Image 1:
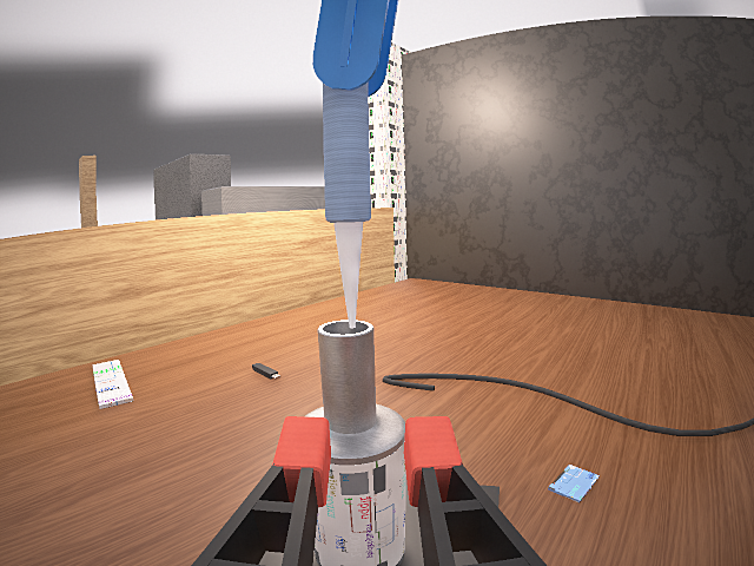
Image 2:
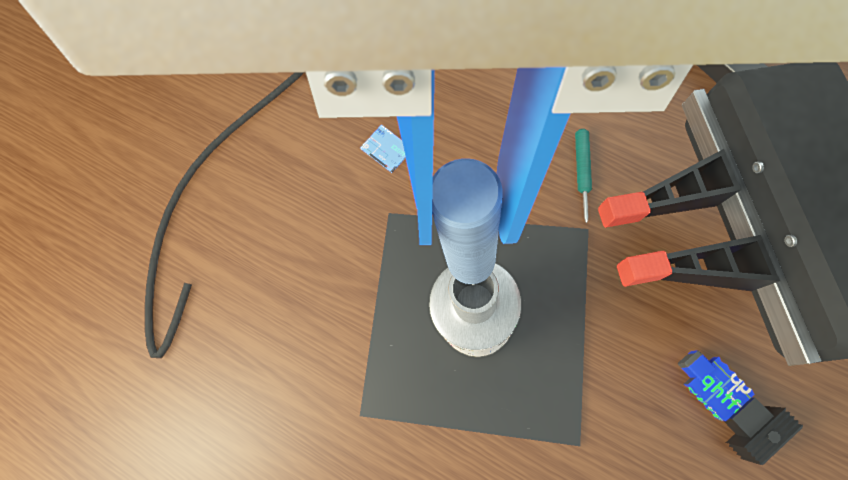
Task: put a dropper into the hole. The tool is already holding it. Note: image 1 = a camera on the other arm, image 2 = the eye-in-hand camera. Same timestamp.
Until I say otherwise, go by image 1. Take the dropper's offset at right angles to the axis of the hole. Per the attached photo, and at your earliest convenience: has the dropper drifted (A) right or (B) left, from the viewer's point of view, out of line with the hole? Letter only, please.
A
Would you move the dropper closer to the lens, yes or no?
No
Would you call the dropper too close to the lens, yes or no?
Yes
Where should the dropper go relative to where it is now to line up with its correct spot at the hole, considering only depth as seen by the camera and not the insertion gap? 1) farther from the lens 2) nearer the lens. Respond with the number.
1
